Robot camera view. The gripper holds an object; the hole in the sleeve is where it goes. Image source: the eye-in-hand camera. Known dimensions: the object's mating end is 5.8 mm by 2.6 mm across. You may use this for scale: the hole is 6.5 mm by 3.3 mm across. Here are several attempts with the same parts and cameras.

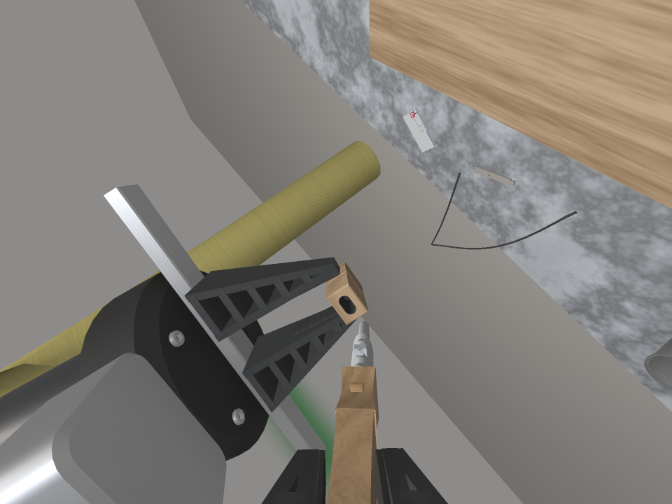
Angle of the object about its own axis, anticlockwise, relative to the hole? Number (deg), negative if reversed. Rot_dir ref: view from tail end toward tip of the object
-29
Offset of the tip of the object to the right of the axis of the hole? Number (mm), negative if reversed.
+3.6
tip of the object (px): (364, 329)
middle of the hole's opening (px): (347, 305)
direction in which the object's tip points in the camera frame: [0.12, -0.35, 0.93]

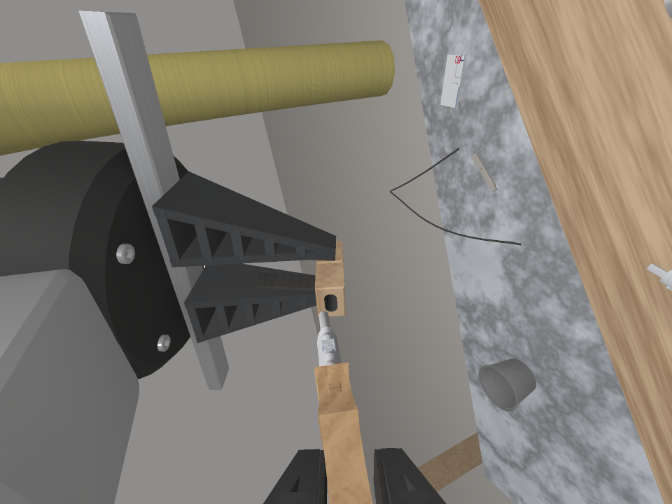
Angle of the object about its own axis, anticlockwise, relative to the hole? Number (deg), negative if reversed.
0
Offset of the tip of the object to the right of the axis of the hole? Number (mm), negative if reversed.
-1.8
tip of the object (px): (324, 319)
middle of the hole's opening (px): (330, 303)
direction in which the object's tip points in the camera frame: [-0.12, -0.44, 0.89]

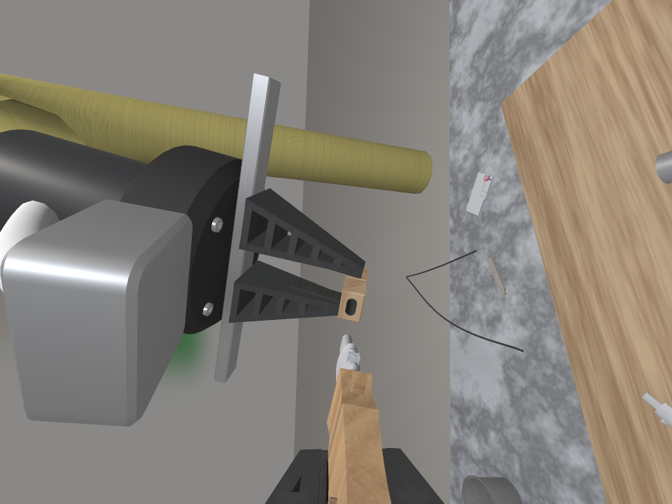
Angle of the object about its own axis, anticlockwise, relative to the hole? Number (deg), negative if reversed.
-3
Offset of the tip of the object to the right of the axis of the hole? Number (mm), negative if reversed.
+0.3
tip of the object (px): (345, 343)
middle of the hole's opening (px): (351, 307)
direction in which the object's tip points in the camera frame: [0.00, -0.24, 0.97]

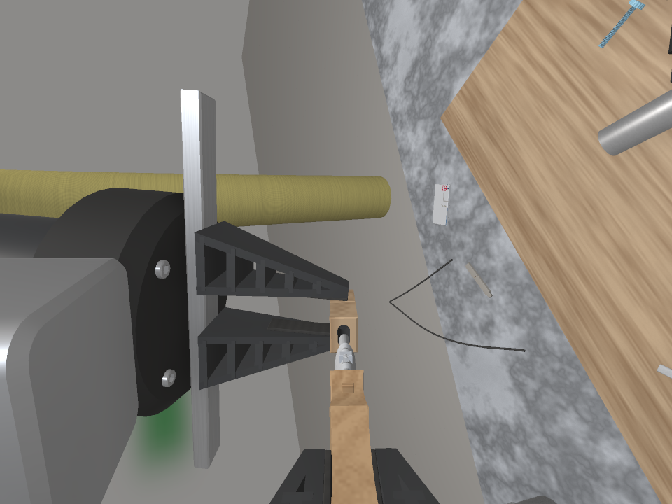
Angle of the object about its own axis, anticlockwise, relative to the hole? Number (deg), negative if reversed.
0
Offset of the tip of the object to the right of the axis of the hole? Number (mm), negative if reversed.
0.0
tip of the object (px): (344, 343)
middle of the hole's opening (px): (343, 335)
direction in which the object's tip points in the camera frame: [0.00, -0.24, 0.97]

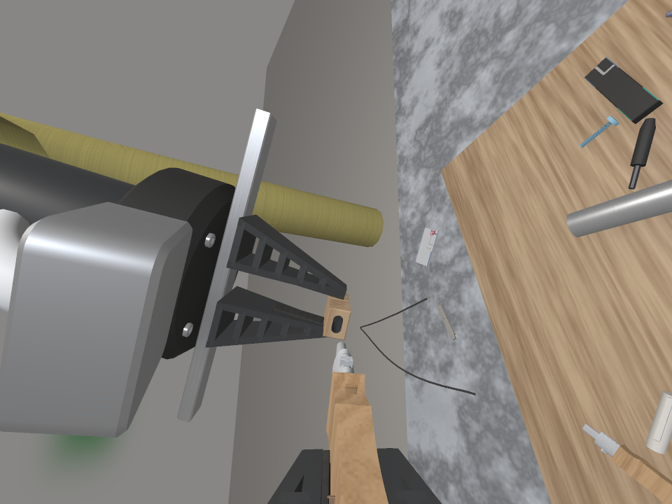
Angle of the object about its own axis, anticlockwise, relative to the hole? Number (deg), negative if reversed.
+6
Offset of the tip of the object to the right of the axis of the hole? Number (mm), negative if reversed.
+0.6
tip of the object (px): (340, 351)
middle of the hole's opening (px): (337, 324)
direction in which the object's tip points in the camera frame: [-0.03, -0.17, 0.98]

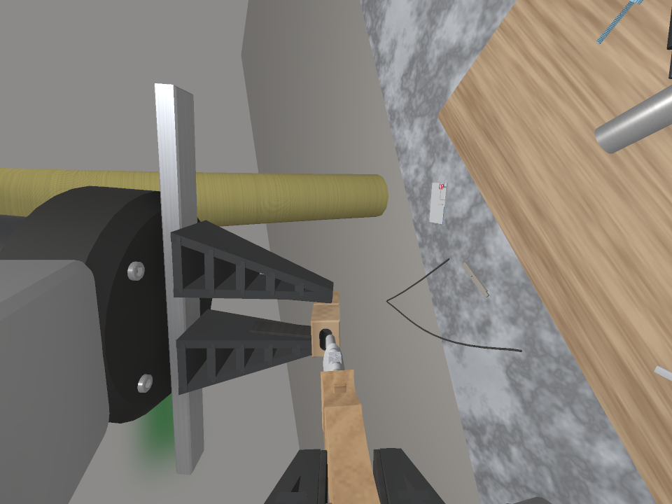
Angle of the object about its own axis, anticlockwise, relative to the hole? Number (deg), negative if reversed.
0
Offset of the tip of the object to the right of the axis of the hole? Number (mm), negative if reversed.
+1.3
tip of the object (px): (330, 343)
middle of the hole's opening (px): (325, 339)
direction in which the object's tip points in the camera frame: [-0.08, -0.24, 0.97]

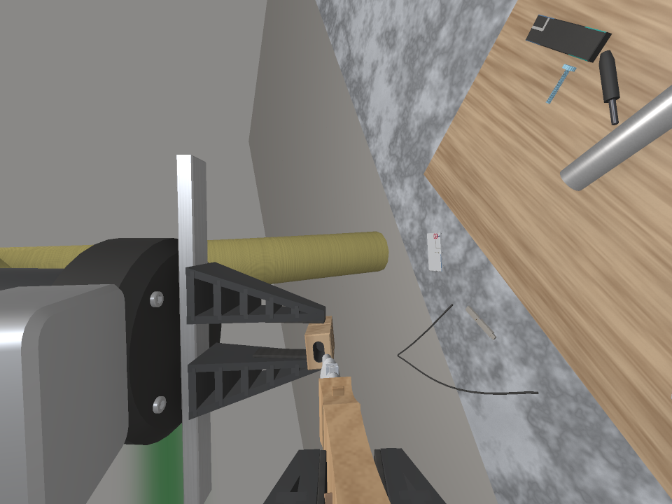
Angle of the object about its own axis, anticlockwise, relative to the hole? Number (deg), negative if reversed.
-4
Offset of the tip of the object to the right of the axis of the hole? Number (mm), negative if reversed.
+2.9
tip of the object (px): (326, 363)
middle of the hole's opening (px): (318, 352)
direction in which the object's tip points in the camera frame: [-0.11, -0.08, 0.99]

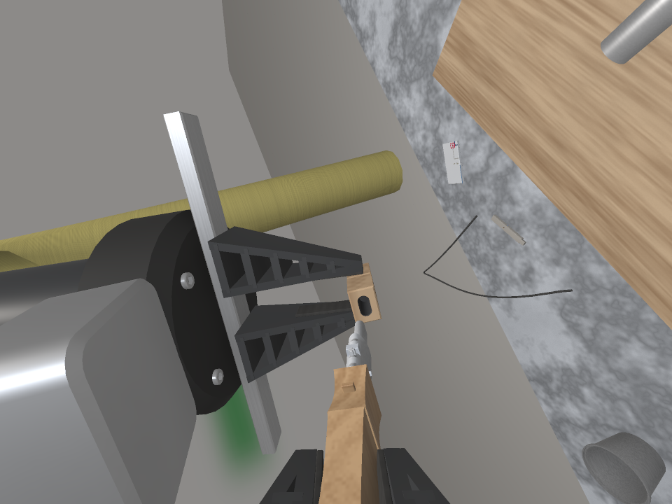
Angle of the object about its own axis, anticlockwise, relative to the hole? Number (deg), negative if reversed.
0
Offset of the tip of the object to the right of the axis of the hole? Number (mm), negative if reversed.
-1.8
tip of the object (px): (361, 328)
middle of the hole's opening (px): (364, 306)
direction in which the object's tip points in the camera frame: [0.10, -0.36, 0.93]
